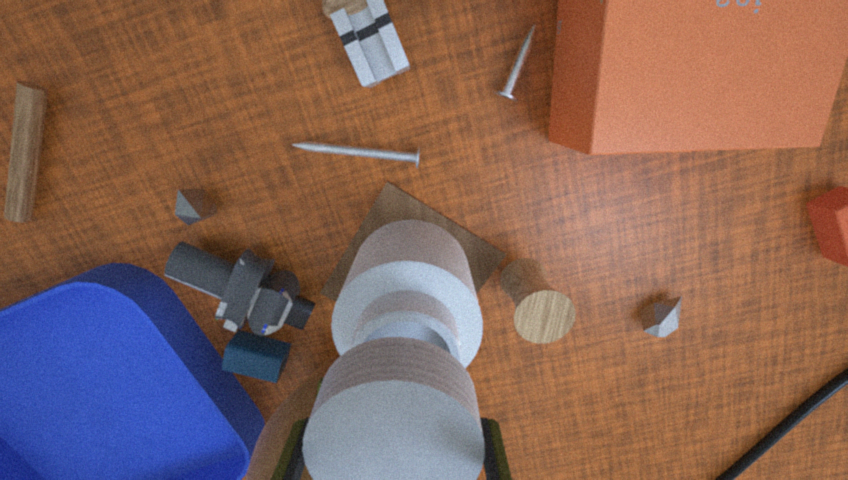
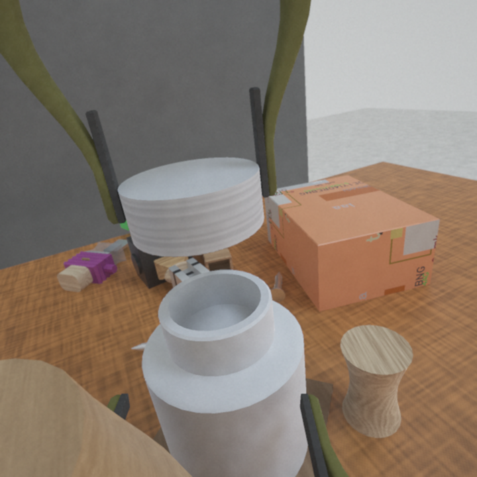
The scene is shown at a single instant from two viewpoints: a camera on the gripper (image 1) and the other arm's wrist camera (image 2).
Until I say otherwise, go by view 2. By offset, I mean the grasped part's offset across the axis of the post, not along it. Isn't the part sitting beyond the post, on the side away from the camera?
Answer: Yes

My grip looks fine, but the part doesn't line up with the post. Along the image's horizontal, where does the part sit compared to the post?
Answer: To the left of it.

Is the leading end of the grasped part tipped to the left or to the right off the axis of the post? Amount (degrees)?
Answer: 0°
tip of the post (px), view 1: [404, 361]
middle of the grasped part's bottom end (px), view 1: [398, 402]
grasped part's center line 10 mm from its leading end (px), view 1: [396, 429]
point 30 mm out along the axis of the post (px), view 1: [400, 425]
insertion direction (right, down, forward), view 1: [0.00, -0.34, 0.94]
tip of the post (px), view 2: [214, 298]
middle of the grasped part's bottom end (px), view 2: [198, 224]
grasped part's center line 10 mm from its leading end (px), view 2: [193, 198]
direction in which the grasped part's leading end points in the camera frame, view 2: [0.12, 0.89, 0.44]
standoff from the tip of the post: 27.9 mm
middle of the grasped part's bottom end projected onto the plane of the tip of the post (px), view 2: [211, 289]
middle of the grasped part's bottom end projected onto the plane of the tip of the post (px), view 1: [403, 346]
